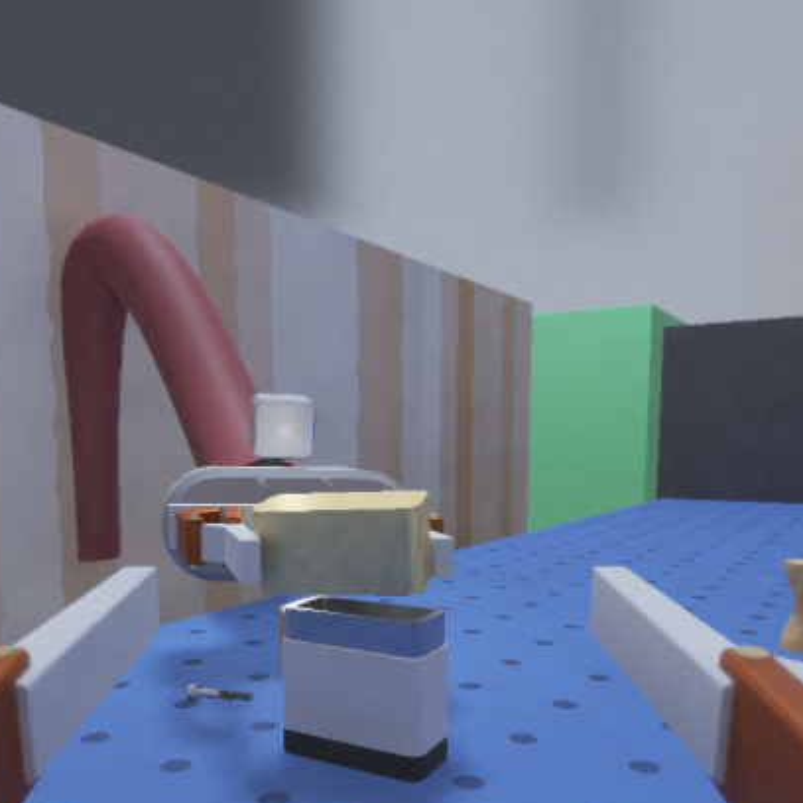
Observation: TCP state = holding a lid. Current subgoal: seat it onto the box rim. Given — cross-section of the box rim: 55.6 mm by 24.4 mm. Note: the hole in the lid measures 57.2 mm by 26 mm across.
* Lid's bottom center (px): [347, 582]
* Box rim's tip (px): [363, 608]
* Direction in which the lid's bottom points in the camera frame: [0.07, 0.97, 0.24]
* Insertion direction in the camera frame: [0.00, 0.99, 0.12]
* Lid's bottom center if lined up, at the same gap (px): [363, 587]
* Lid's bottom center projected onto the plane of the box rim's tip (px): [347, 603]
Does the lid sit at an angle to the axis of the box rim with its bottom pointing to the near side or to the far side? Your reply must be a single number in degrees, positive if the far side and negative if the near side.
+7
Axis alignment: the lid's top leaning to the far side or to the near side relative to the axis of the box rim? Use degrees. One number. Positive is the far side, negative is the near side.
-7
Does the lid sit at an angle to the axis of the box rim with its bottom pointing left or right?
Right
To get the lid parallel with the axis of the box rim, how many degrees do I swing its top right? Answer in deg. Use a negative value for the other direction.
+4
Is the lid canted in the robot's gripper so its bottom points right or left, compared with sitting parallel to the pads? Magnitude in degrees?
7° right
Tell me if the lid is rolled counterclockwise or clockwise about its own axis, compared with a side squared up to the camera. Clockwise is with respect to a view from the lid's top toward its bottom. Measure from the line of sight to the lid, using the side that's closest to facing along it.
Clockwise
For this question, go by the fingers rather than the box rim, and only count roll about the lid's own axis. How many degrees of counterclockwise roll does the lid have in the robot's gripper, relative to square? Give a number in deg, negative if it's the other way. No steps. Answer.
-27
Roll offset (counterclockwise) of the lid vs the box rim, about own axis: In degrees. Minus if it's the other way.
+17
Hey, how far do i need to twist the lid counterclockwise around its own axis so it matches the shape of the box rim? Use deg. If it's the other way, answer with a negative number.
-17
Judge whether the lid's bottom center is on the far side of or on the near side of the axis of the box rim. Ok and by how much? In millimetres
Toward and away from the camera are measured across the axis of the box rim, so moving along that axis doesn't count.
Hard to tell from this view: somewhere between 1.0 mm to the near side and 13.0 mm to the far side. A closer look or another angle would help.
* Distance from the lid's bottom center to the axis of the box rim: 10.1 mm
